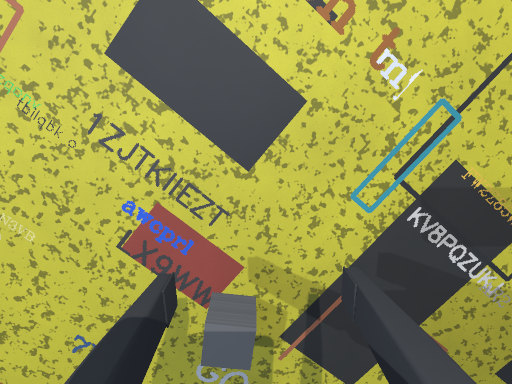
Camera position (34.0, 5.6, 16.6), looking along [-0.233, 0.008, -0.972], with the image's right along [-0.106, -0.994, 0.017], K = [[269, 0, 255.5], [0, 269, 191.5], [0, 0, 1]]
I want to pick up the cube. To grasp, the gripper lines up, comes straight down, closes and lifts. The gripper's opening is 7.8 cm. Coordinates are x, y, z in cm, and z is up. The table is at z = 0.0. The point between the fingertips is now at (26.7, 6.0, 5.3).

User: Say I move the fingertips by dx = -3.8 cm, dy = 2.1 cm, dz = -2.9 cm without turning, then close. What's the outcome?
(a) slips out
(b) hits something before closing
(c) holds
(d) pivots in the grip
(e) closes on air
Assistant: c

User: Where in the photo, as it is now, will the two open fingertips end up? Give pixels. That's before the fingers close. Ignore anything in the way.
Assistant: (164, 319) and (293, 314)

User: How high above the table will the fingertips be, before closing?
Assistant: 2.5 cm
